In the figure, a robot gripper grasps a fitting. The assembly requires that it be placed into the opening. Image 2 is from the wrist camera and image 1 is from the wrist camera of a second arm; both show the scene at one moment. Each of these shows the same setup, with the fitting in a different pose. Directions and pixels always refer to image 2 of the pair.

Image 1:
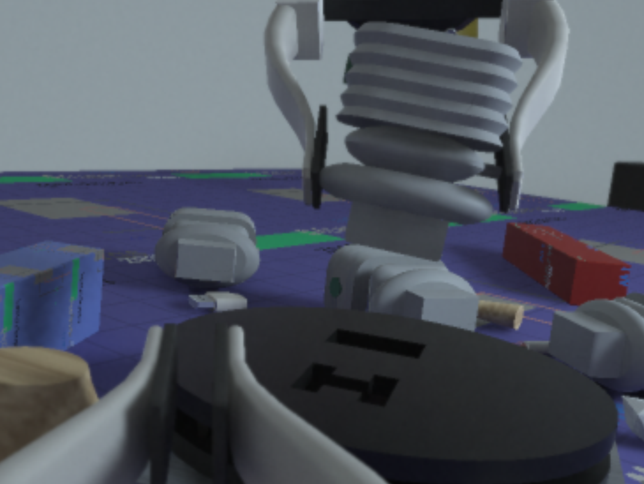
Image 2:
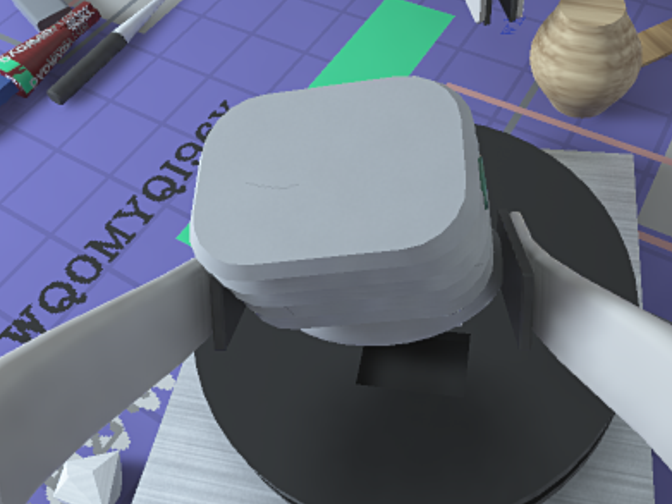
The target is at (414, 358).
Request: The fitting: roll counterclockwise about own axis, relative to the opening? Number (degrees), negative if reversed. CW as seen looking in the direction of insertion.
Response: 9.3
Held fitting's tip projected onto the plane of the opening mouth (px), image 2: (410, 349)

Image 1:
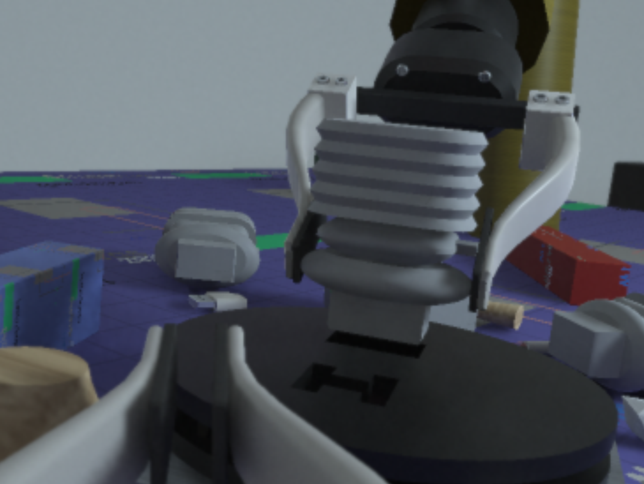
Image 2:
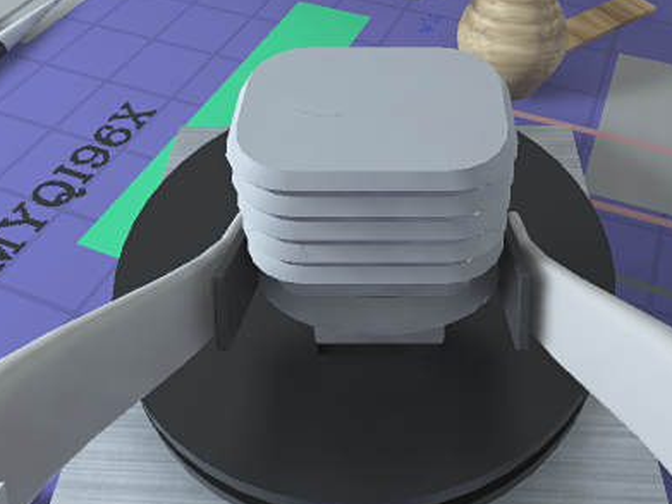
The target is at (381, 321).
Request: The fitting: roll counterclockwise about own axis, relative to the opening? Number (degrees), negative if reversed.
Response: 0.0
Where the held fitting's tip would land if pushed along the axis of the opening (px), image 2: (381, 321)

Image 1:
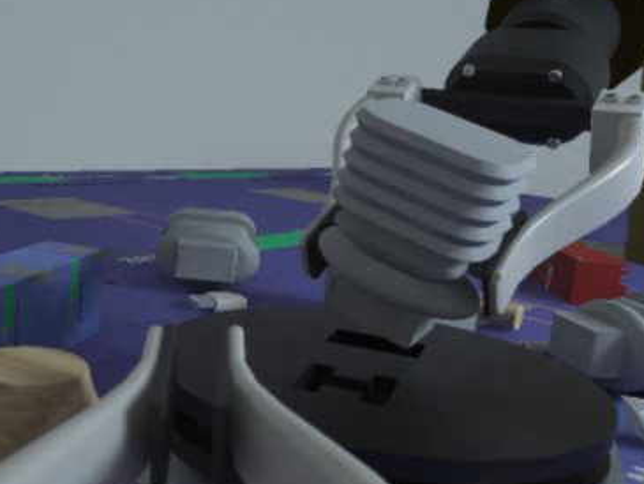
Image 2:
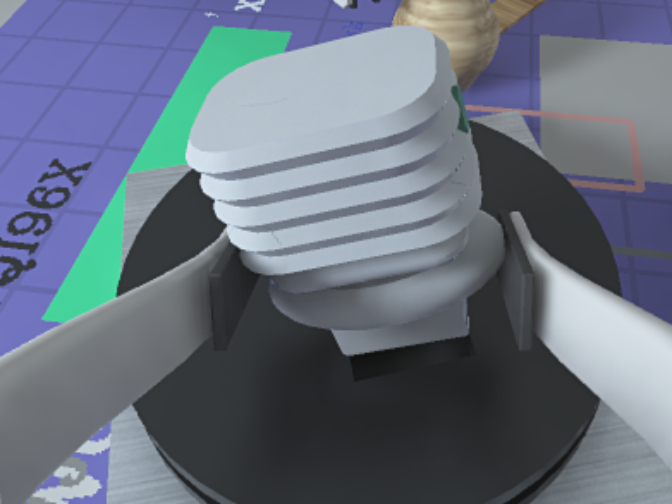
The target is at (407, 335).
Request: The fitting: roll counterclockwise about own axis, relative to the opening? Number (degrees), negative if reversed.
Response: -13.5
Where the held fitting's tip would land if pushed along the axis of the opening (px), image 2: (407, 335)

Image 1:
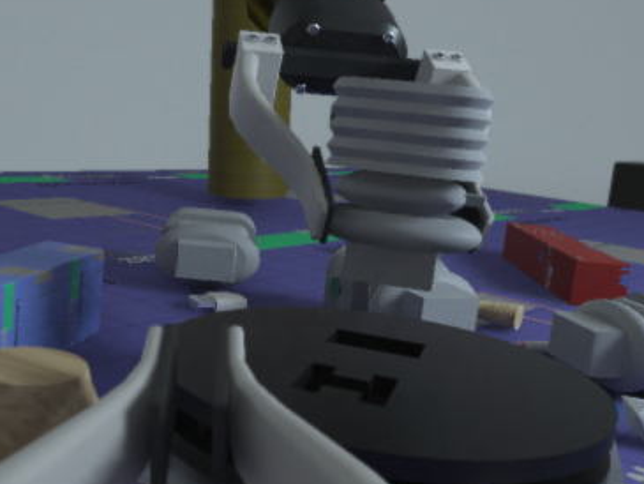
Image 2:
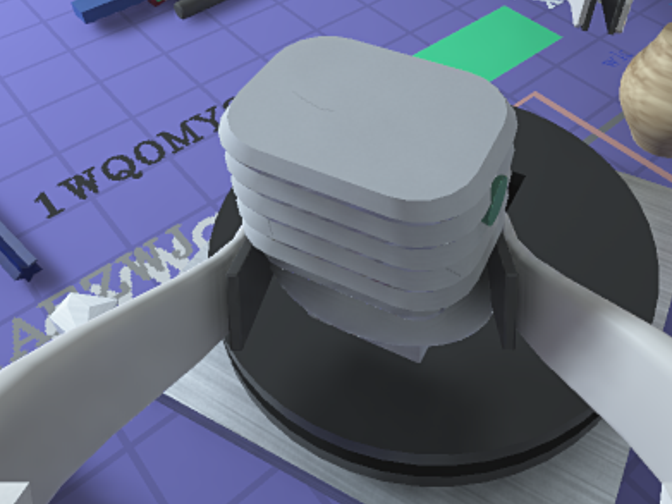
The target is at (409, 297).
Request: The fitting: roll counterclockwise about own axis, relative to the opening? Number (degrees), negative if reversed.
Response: 1.5
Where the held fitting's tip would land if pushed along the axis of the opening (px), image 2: (382, 348)

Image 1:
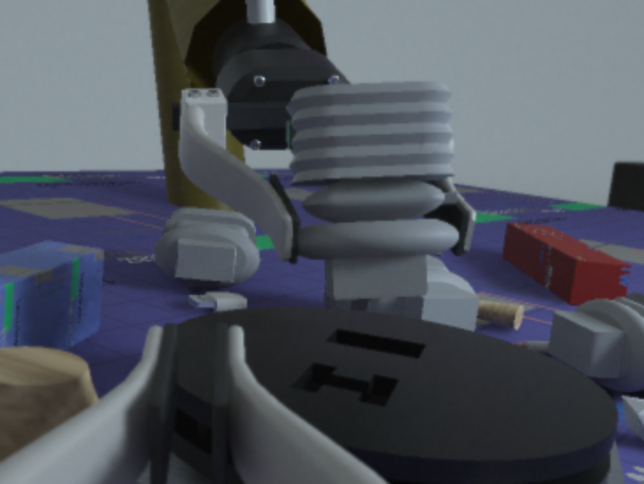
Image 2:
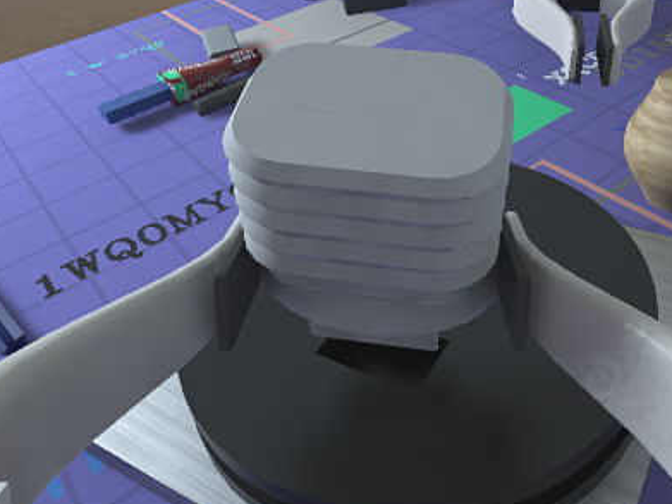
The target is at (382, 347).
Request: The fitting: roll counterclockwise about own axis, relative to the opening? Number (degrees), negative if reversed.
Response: 21.3
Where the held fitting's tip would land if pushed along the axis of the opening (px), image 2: (386, 354)

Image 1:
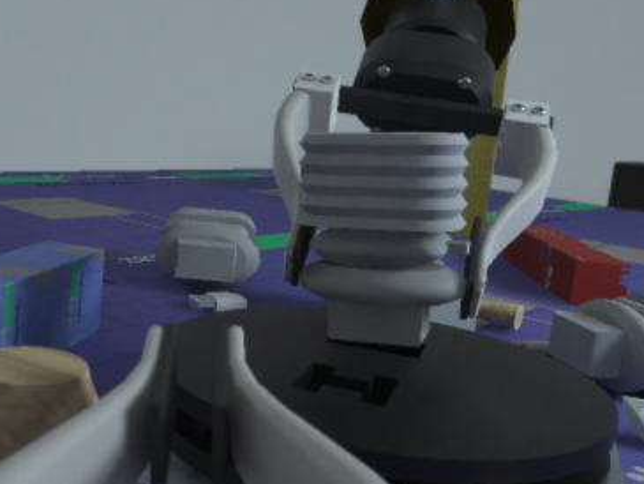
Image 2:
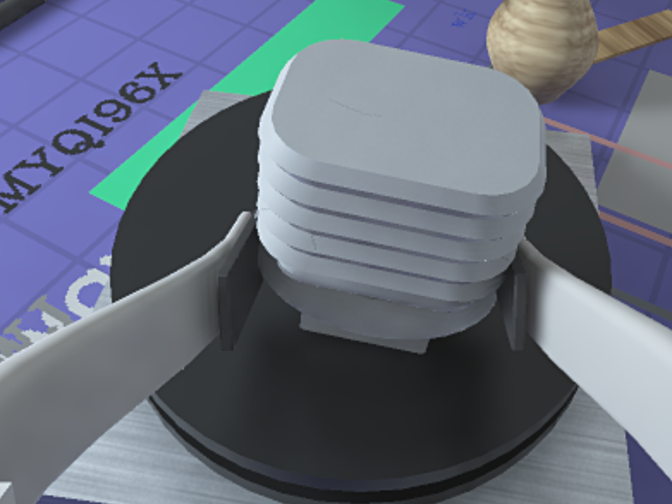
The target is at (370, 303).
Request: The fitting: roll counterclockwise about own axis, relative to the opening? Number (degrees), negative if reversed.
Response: -1.4
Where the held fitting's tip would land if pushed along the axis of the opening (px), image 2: (368, 313)
